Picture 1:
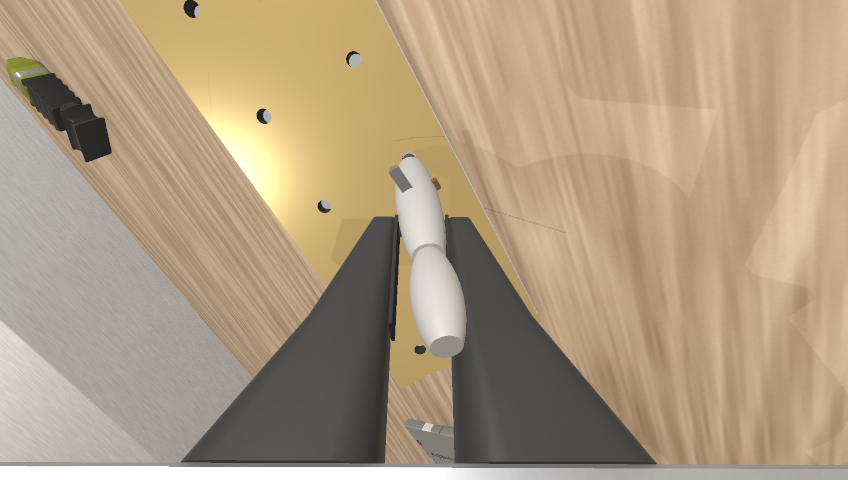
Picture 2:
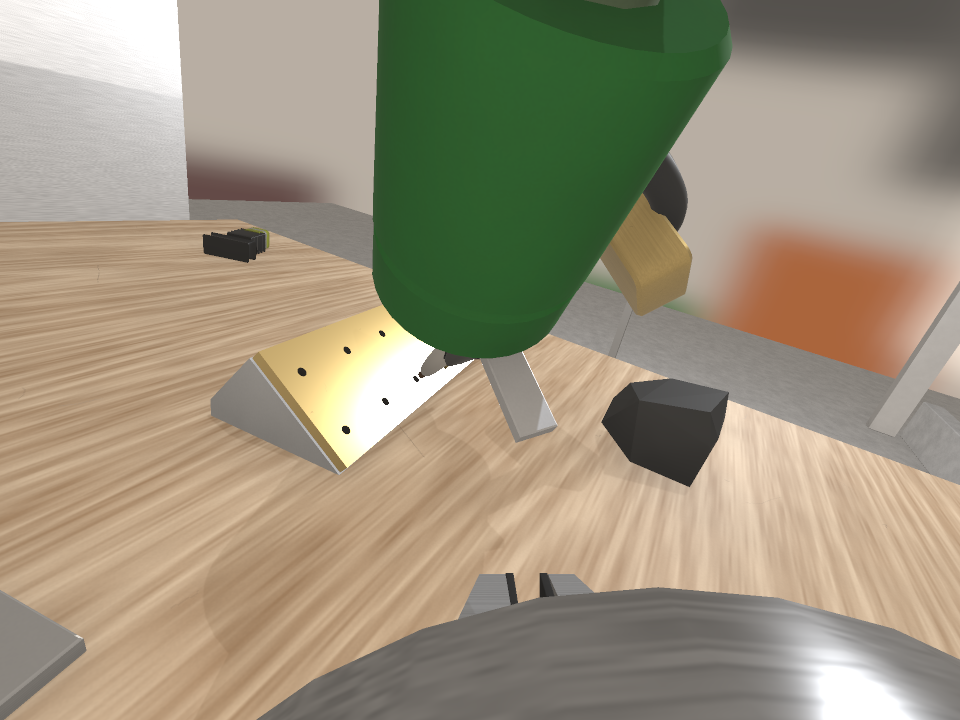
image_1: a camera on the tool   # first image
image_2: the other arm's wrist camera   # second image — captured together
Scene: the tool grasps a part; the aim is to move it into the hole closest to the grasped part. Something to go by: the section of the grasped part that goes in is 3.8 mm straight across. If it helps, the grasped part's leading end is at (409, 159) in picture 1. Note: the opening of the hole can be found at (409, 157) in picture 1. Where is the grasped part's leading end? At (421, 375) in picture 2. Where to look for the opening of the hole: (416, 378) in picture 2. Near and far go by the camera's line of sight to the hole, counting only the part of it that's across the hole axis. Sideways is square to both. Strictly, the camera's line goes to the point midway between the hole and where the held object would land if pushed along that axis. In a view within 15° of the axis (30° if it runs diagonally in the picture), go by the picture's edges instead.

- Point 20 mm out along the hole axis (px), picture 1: (408, 167)
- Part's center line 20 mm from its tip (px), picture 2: (439, 358)
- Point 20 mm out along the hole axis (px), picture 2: (441, 360)
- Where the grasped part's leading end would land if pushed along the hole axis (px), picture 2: (416, 379)
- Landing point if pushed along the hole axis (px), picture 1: (409, 157)
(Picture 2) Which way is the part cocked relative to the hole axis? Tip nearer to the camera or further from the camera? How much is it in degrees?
Further, 17 deg
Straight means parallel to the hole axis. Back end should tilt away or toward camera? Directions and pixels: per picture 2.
away
